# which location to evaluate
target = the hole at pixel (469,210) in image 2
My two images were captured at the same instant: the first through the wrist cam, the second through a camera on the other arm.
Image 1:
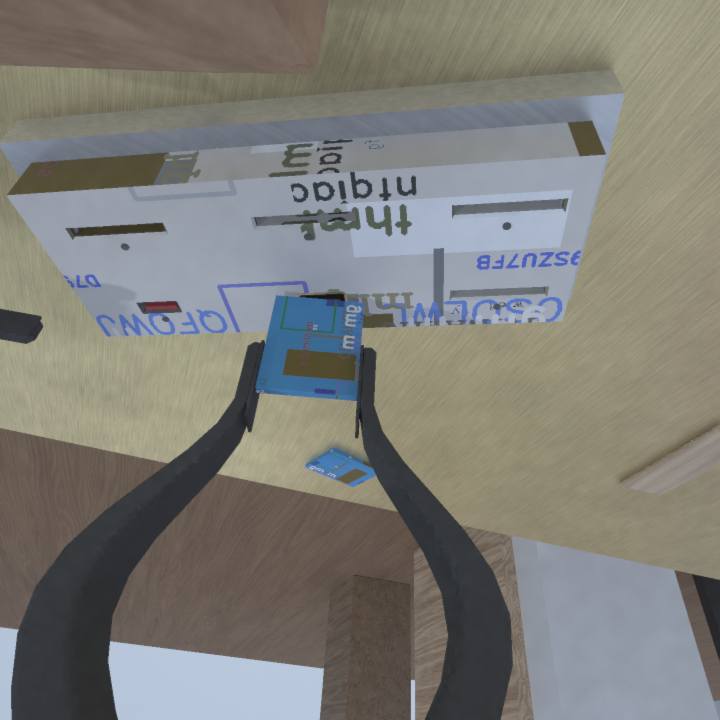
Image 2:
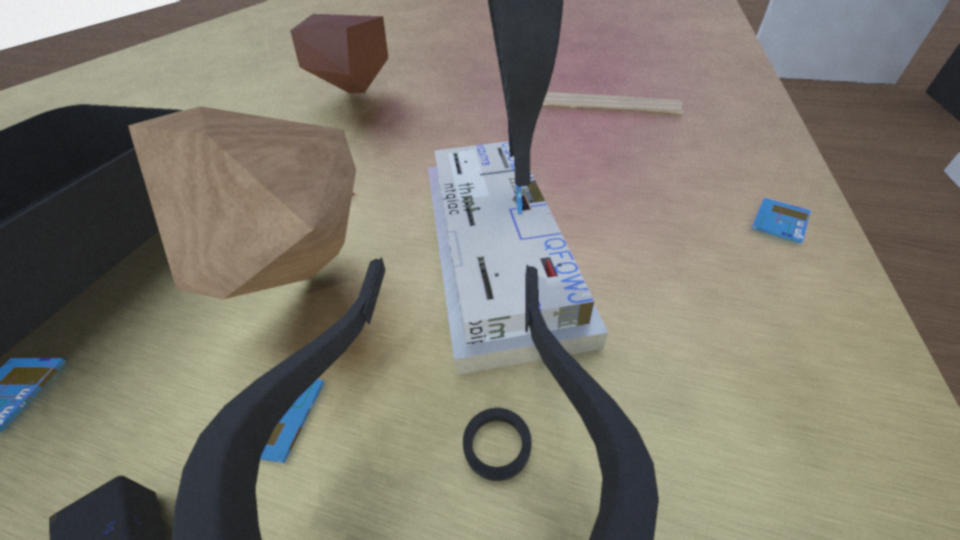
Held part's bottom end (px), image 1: (320, 301)
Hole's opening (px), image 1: (304, 220)
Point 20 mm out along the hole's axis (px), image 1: (293, 277)
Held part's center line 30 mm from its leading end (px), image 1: (307, 388)
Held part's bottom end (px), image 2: (518, 200)
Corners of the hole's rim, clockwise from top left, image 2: (463, 197), (468, 196), (475, 224), (470, 225)
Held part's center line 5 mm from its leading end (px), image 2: (518, 191)
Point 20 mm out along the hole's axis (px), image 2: (465, 175)
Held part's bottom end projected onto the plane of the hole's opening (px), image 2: (518, 203)
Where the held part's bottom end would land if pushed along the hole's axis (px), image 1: (320, 295)
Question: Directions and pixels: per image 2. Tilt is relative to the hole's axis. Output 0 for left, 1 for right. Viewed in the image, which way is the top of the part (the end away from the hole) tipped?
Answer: 0
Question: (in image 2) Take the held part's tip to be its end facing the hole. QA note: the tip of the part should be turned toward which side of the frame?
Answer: Left
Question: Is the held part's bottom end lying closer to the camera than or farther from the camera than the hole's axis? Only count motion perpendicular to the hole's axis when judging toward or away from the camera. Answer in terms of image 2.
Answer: Farther
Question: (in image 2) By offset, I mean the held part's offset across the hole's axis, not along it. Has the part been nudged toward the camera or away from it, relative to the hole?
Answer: Away from it
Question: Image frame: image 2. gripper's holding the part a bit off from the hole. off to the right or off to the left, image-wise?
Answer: to the right
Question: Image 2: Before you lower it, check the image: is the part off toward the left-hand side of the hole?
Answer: No
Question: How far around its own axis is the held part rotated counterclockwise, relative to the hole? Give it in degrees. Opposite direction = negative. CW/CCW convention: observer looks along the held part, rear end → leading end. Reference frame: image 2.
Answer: -10
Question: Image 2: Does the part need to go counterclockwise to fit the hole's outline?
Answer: Yes
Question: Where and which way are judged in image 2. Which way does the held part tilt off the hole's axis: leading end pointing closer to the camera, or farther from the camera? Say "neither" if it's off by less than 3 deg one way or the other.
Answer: neither
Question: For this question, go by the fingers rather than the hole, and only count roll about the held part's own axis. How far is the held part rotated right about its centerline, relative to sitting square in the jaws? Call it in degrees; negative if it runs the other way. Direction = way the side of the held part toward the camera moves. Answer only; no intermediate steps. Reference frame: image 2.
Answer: -3
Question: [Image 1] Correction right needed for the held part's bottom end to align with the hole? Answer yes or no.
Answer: No
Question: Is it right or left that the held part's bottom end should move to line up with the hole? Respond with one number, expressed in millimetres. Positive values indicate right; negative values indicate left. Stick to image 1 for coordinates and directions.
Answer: -7.2
